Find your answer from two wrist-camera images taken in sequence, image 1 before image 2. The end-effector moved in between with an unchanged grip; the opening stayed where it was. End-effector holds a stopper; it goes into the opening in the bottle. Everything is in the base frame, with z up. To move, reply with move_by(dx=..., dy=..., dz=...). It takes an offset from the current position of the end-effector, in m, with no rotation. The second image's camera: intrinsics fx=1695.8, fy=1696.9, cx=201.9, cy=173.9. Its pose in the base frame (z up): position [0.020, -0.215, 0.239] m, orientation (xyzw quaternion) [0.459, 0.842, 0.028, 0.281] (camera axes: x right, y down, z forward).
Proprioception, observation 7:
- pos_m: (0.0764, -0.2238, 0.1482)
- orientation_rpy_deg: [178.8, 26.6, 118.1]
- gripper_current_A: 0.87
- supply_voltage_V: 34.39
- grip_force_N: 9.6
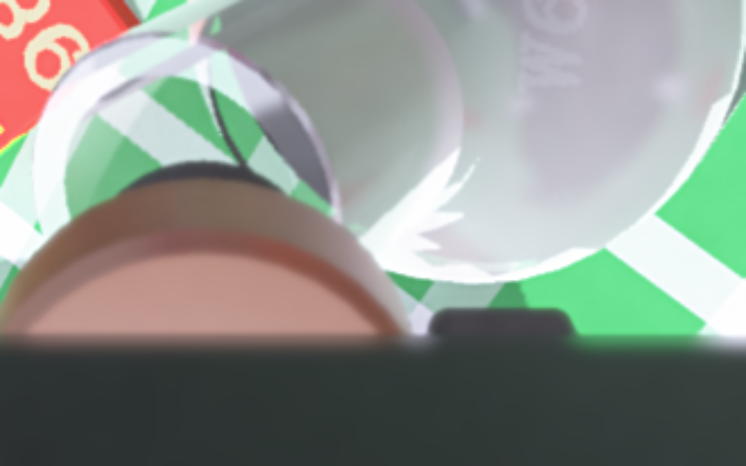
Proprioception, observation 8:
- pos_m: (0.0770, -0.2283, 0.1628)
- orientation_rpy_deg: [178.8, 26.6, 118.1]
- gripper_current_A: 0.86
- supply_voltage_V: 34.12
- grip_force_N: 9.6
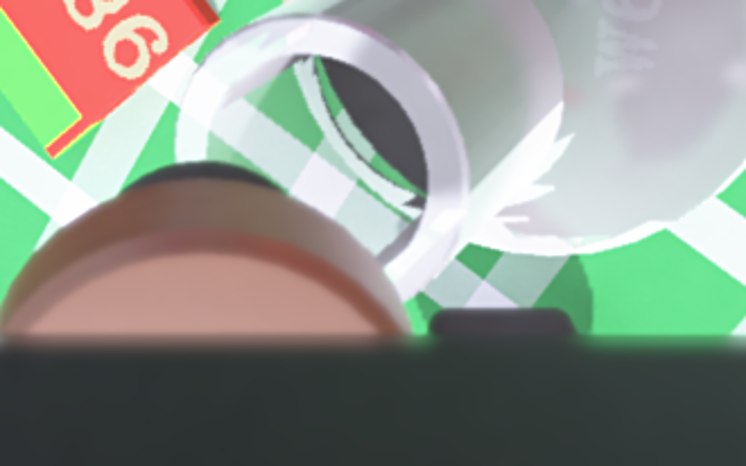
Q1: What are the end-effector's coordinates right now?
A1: (0.0770, -0.2283, 0.1628)

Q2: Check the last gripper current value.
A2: 0.86 A

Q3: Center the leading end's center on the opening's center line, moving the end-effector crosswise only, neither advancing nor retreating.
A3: move_by(dx=-0.0009, dy=-0.0005, dz=0.0000)

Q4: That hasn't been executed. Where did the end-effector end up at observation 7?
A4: (0.0764, -0.2238, 0.1482)
